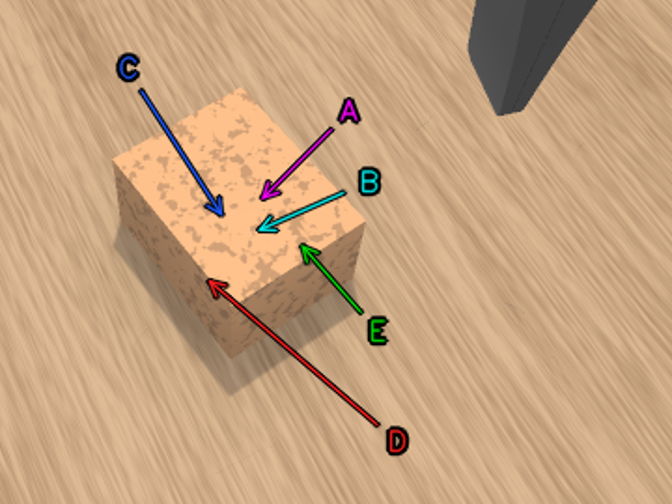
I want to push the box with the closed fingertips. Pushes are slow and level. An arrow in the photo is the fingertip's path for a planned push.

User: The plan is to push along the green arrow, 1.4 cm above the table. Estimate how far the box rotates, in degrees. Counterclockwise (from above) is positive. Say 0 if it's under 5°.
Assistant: 11
